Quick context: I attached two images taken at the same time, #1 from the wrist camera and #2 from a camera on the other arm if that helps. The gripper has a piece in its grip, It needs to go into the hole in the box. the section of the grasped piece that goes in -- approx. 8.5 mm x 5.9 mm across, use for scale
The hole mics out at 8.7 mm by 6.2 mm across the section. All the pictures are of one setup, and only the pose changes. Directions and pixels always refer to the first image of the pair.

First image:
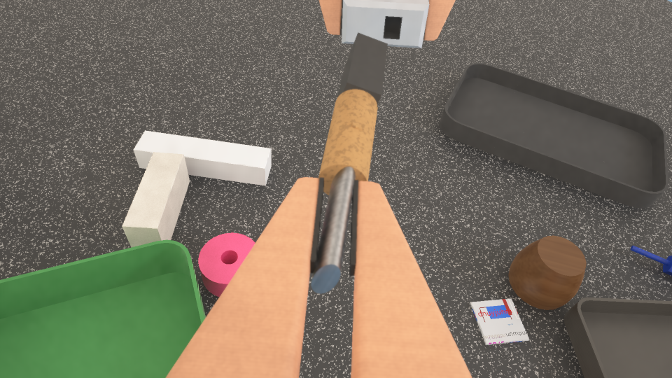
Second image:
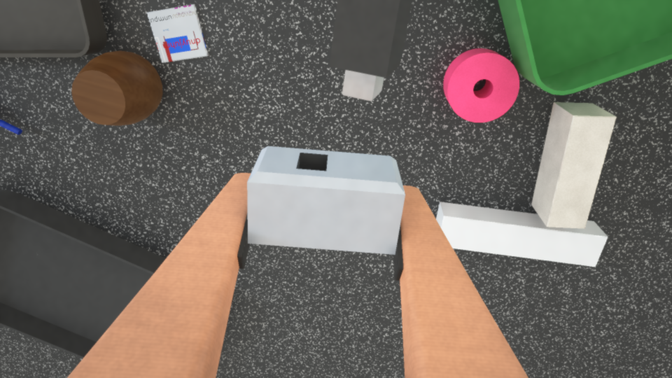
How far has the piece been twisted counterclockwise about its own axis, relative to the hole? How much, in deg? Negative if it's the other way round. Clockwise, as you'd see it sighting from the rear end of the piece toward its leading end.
-17
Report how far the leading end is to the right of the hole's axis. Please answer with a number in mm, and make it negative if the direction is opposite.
-9.0
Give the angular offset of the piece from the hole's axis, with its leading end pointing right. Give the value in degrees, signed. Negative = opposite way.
3
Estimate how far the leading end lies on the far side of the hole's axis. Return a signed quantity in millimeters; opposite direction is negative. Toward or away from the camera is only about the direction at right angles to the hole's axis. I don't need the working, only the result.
0.0
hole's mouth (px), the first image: (392, 28)
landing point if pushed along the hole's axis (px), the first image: (368, 27)
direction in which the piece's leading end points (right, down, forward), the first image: [0.14, -0.71, 0.69]
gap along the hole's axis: 15.1 mm

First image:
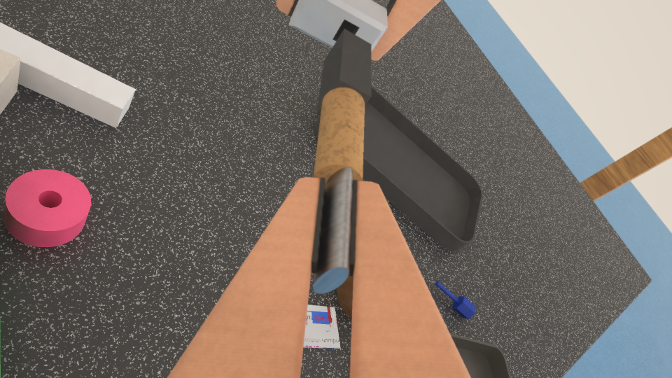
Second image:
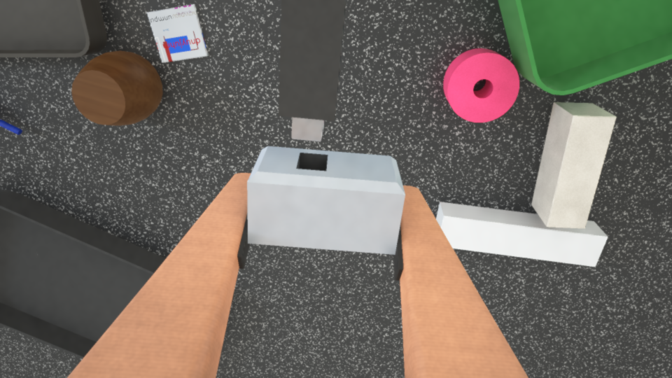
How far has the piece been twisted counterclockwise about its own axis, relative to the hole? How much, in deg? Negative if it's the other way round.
-1
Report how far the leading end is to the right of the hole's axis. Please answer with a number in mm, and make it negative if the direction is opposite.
0.9
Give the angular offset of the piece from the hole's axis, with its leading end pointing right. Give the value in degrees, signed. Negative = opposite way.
0
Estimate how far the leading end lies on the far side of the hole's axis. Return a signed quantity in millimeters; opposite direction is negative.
1.1
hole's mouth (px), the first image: (345, 33)
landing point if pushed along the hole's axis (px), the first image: (348, 36)
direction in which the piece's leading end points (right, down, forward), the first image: [0.06, -0.73, 0.69]
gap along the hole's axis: 5.9 mm

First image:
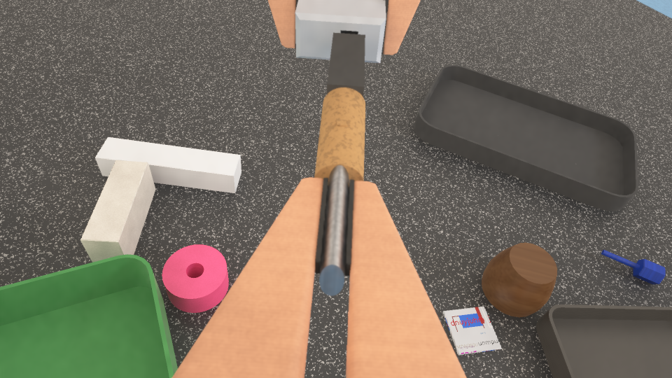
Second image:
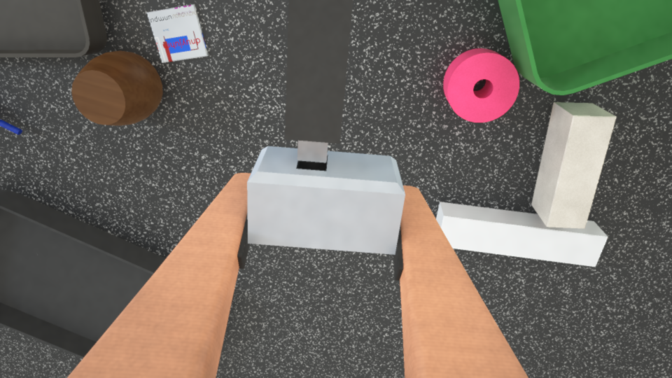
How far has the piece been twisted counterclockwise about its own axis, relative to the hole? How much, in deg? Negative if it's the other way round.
0
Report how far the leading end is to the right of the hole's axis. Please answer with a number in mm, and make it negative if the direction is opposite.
0.0
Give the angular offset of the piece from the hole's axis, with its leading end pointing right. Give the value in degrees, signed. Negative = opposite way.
0
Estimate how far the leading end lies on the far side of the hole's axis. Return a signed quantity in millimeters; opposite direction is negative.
0.0
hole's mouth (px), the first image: (348, 42)
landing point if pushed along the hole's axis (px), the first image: (348, 42)
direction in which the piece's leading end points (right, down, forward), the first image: [0.06, -0.73, 0.69]
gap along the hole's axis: 1.7 mm

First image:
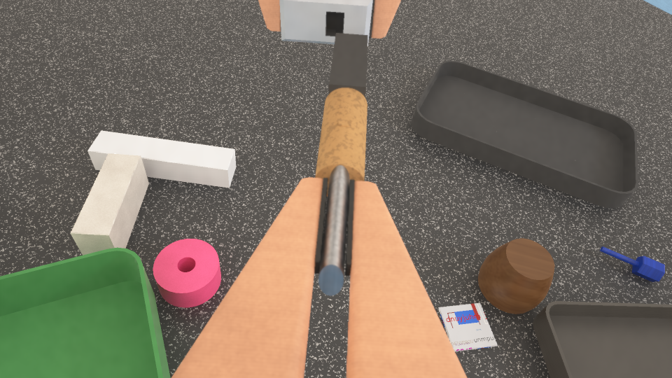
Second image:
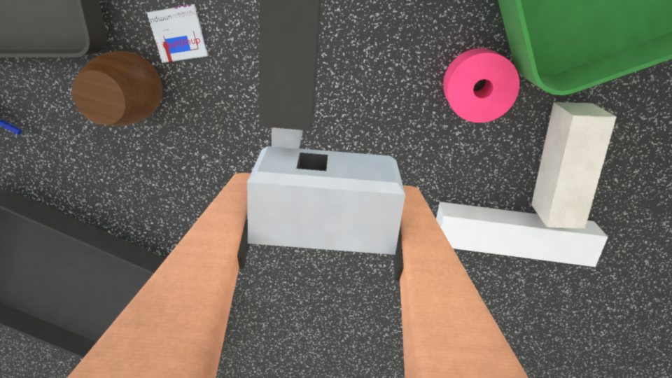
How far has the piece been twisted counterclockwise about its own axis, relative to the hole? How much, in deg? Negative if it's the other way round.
0
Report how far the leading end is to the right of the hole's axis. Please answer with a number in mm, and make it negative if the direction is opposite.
6.4
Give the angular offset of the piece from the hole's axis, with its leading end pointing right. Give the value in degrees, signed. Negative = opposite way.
0
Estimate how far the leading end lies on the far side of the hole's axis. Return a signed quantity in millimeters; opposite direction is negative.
6.1
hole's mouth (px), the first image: (334, 24)
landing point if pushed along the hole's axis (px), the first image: (351, 43)
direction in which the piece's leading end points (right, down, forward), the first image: [0.07, -0.72, 0.69]
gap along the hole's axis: 1.6 mm

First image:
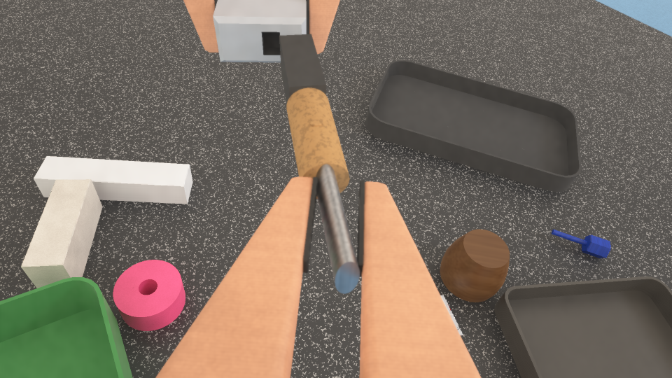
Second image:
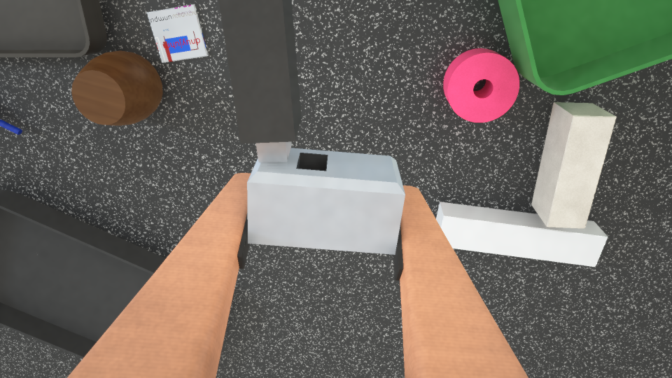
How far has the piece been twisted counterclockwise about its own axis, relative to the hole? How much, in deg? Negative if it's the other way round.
0
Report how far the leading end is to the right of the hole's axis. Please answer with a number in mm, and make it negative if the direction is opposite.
7.9
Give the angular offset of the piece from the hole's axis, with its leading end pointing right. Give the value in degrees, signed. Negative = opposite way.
-7
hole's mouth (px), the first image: (271, 43)
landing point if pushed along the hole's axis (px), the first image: (294, 45)
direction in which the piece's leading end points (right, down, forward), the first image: [-0.18, -0.71, 0.68]
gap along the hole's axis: 0.7 mm
